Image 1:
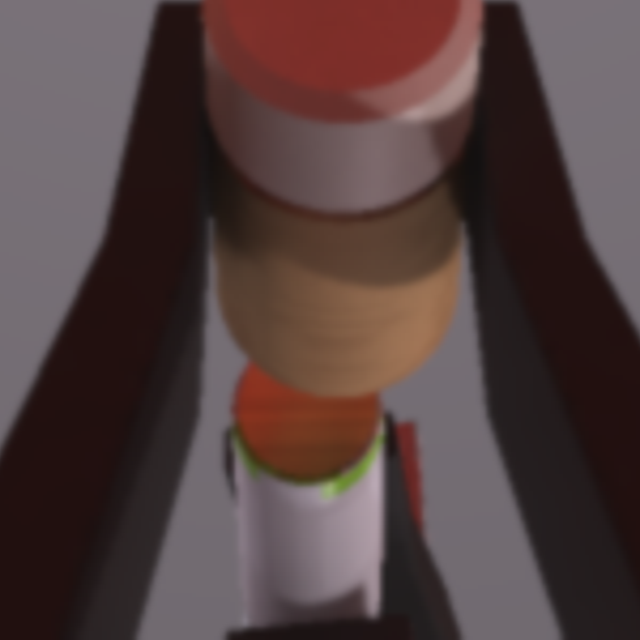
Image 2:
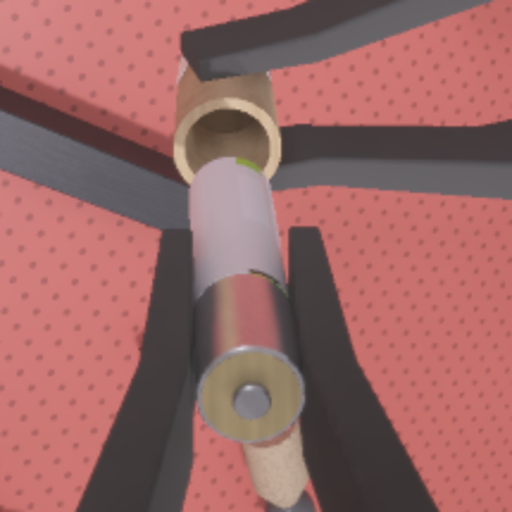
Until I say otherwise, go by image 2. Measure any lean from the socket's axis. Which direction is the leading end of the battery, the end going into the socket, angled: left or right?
left
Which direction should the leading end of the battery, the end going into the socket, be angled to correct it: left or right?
right
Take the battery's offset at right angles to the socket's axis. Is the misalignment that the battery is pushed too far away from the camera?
No
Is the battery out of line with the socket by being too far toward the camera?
Yes
